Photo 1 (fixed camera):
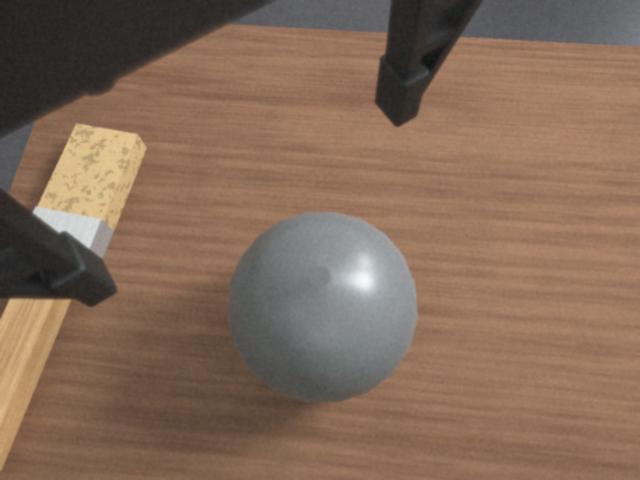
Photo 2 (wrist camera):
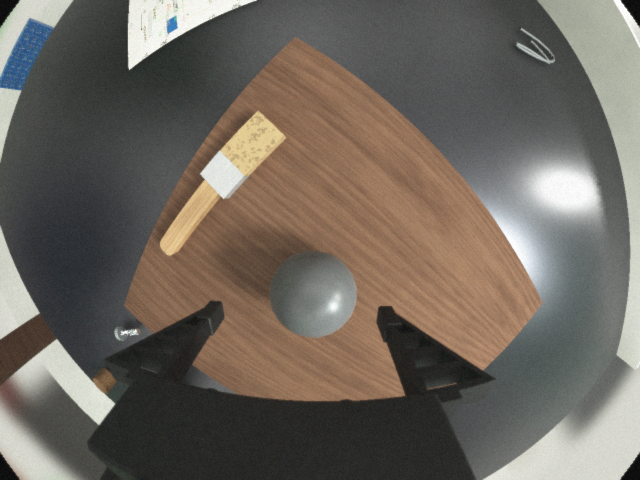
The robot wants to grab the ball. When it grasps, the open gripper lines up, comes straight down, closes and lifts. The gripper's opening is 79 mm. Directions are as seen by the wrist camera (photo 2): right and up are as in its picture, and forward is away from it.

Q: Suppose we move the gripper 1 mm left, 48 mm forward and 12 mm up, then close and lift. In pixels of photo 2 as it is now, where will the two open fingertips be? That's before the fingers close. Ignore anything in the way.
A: (246, 274) and (359, 276)

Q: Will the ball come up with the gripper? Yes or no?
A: No

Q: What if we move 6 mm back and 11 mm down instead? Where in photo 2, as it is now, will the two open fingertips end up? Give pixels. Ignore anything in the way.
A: (221, 333) and (378, 338)

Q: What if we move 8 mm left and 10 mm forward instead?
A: (217, 304) and (358, 309)

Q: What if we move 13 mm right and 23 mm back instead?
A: (231, 327) and (418, 328)

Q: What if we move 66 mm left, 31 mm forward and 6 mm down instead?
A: (161, 298) and (261, 308)
